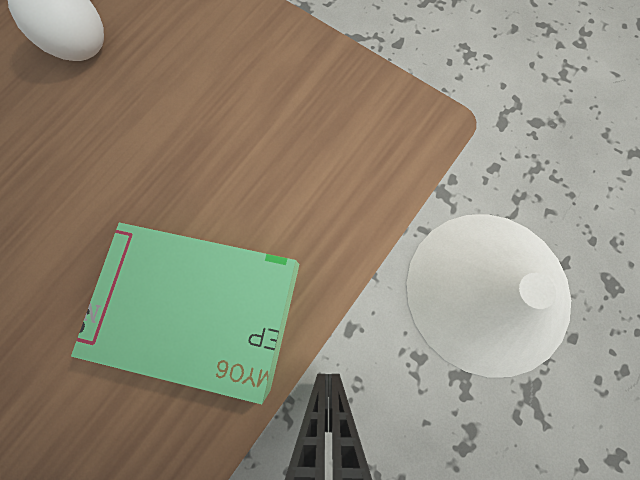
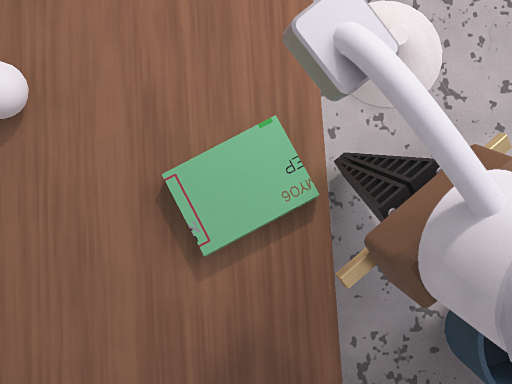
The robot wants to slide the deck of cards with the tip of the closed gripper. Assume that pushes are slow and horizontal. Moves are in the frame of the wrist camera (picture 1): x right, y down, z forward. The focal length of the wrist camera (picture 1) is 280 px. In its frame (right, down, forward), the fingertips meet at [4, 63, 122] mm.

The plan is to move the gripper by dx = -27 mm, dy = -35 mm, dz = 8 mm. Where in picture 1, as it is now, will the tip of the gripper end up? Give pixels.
[268, 300]

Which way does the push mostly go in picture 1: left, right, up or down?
up

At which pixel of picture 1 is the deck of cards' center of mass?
[194, 306]

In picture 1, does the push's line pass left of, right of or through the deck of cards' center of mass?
Right of it

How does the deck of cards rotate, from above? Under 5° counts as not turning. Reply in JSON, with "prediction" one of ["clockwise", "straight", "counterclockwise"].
{"prediction": "counterclockwise"}

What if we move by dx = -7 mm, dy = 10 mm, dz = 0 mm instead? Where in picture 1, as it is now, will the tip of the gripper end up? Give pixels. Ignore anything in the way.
[312, 409]

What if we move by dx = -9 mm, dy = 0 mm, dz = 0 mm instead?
[306, 385]

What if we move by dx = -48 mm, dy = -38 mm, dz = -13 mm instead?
[206, 306]

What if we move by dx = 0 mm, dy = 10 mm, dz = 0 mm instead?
[328, 408]
